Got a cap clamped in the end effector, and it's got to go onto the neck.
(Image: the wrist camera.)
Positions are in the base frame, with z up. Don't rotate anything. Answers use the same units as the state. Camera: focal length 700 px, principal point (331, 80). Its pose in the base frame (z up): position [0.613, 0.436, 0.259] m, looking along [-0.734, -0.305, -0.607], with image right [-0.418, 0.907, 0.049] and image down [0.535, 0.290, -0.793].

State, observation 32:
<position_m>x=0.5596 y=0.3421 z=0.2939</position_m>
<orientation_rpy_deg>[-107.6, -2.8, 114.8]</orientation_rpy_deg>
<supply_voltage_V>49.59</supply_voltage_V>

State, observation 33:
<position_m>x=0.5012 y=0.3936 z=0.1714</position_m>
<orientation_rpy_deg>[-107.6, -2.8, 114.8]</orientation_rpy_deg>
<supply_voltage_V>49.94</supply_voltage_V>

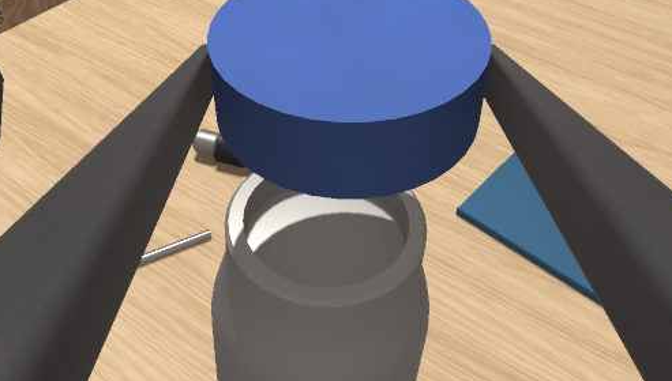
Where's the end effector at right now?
x=0.5012 y=0.3936 z=0.1714
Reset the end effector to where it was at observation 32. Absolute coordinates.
x=0.5596 y=0.3421 z=0.2939
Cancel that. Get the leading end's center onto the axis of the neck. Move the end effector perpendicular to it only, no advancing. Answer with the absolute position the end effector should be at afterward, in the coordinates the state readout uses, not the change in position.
x=0.5006 y=0.3902 z=0.1714
